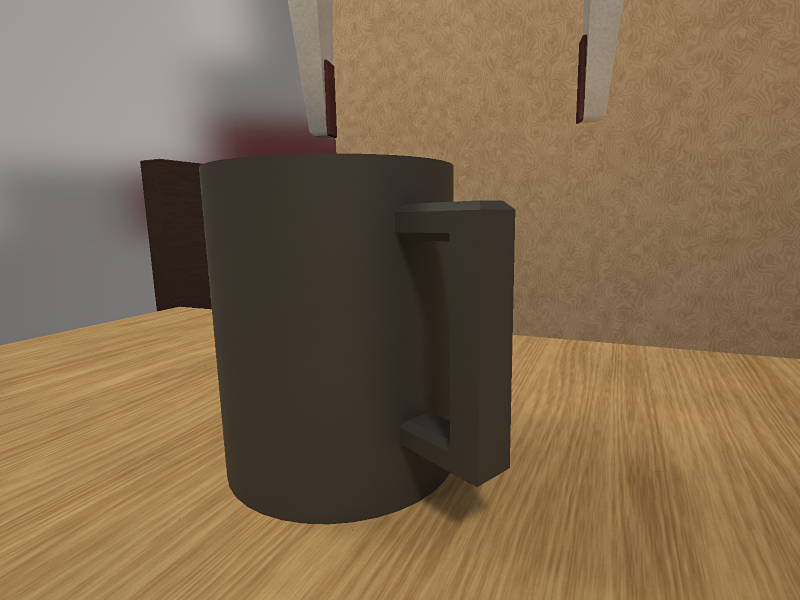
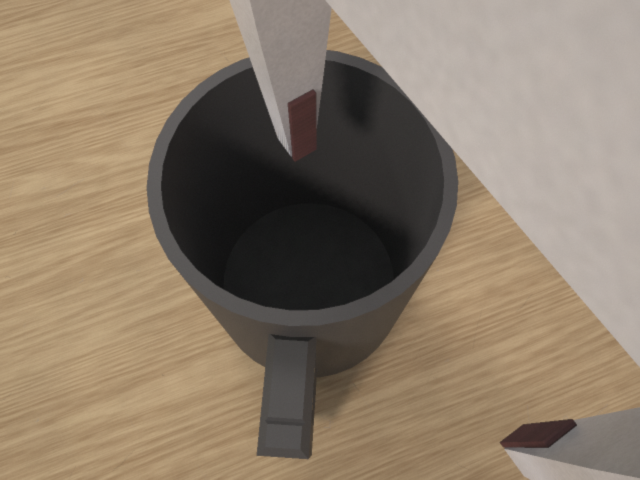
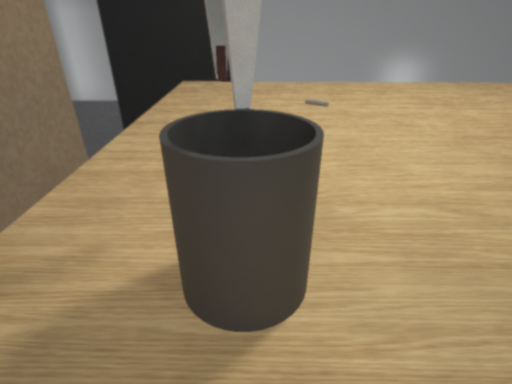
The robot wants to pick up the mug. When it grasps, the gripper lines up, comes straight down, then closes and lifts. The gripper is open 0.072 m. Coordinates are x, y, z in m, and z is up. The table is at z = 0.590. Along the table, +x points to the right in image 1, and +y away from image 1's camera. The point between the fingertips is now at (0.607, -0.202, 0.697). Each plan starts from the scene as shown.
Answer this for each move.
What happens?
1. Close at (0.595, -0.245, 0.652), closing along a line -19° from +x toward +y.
A finger hits the mug on the way in.
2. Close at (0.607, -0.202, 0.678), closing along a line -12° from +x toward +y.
It's held firmly, and lifts cleanly.
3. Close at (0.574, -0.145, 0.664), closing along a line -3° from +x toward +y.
The fingers miss it, and close on air.
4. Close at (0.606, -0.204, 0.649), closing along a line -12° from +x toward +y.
It's held firmly, and lifts cleanly.
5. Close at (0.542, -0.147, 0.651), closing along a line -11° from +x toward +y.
A finger hits the mug on the way in.
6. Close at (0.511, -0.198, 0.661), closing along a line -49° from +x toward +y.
The fingers miss it, and close on air.
